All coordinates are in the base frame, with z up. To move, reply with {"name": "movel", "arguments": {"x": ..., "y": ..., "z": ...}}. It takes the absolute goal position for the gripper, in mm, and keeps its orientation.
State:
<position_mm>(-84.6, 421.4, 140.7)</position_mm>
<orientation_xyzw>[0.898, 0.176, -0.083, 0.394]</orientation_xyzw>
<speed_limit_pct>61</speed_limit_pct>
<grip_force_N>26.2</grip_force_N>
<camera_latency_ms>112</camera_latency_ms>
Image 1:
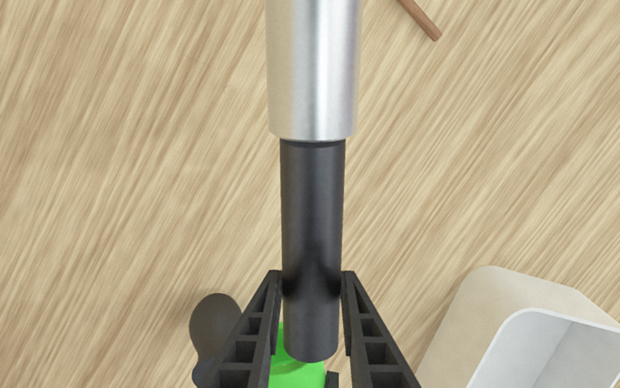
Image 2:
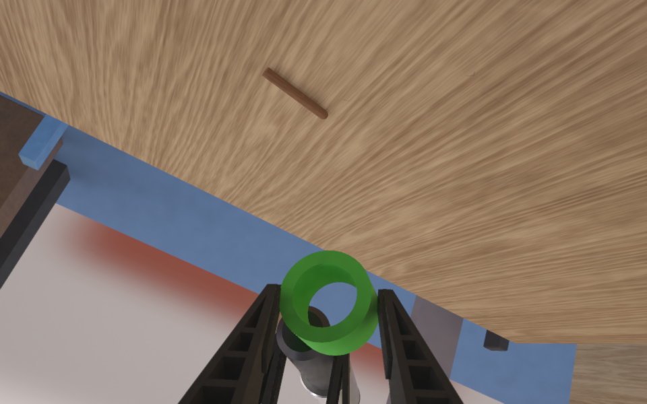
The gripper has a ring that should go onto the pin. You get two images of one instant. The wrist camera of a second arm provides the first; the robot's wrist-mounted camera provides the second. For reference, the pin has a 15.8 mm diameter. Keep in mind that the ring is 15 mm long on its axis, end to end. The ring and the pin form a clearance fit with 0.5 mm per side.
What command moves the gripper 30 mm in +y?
{"name": "movel", "arguments": {"x": -84.6, "y": 451.4, "z": 140.7}}
